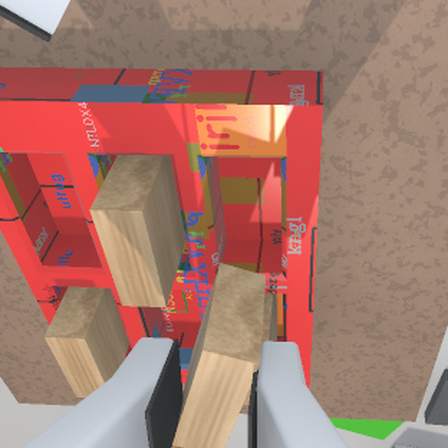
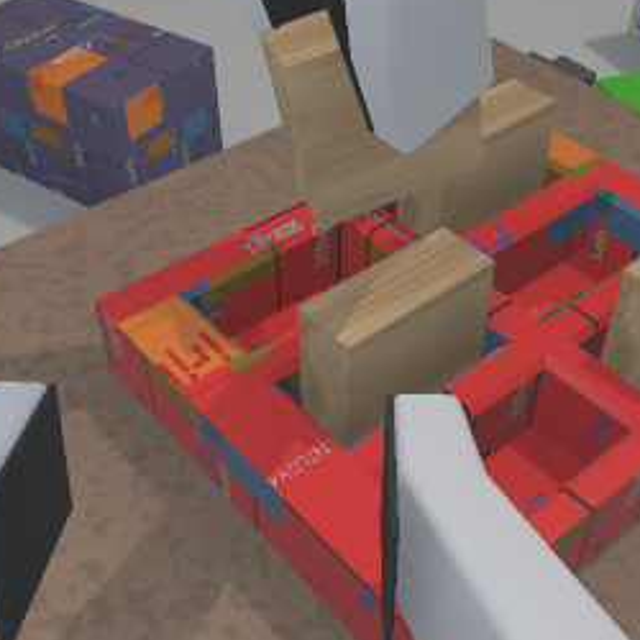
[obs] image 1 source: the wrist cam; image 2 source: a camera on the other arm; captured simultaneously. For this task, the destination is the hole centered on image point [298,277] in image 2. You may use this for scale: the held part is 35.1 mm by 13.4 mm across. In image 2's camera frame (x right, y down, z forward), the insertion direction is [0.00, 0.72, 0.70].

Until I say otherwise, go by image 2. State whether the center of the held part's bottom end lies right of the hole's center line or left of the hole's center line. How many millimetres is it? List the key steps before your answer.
Leading end at (390, 179), hole at (298, 277)
Gap along the axis ≈ 18.4 mm
Pushed straight in, it lands at (387, 250)
Its miss has a component of 88.6 px right
Scale that way ≈ 4.73 px/mm
Offset = 88.6 / 4.73 = 18.7 mm
=> right, 18.7 mm
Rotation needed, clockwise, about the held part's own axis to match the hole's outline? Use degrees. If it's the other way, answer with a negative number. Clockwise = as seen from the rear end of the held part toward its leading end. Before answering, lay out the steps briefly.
Across its leading end, its midline runs from (310, 210) to (469, 148)
Matched to the hole, that would run from (324, 225) to (453, 136)
So it's rolled about 19° clockwise
=> -19
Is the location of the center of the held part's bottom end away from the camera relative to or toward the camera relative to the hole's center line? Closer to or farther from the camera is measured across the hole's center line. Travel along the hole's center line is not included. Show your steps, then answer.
Image 2: leading end at (390, 179), hole at (298, 277)
Image 1: leading end at (227, 315), hole at (246, 223)
Let g be the gap along the axis, d the offset away from image 2's camera, and s the offset to the right in image 2
s ≈ 18.7 mm
In image 2 it looks 19.1 mm out along the axis: 0.76 g + 0.65 d - 0.04 s = 19.1
In image 1 it looks -1.2 mm across the axis (right is positive): 0.87 d - 0.49 s = -1.2
Solving: g = 18.3 mm, d = 9.2 mm
=> away
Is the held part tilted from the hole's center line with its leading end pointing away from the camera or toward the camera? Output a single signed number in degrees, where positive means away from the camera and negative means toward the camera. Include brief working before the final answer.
If it were straight, the held part would be seen about 55° from end-on
It's seen about 51° from end-on
Its rear end leans 55 - 51 = 4° toward the camera, so its leading end points away from the camera
=> 4
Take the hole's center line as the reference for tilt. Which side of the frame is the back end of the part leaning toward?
Left
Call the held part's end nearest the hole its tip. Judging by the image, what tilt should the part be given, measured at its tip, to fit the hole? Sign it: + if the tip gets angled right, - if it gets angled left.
-9°
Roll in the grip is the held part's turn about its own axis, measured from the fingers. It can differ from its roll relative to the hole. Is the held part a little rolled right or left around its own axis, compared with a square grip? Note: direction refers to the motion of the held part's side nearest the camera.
left
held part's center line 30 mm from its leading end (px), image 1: (215, 388)
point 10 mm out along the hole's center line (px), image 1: (242, 246)
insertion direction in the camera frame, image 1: [0.06, -0.73, 0.68]
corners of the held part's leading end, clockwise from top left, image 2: (299, 191), (454, 131), (484, 166), (322, 229)
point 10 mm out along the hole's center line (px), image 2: (297, 239)
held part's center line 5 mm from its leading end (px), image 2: (387, 159)
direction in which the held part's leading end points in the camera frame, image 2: [0.17, 0.66, 0.74]
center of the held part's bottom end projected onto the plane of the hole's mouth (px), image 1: (234, 273)
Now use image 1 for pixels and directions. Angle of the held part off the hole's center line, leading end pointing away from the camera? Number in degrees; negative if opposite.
10
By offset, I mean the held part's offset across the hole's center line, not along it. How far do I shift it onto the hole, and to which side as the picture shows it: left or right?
1.1 mm to the right
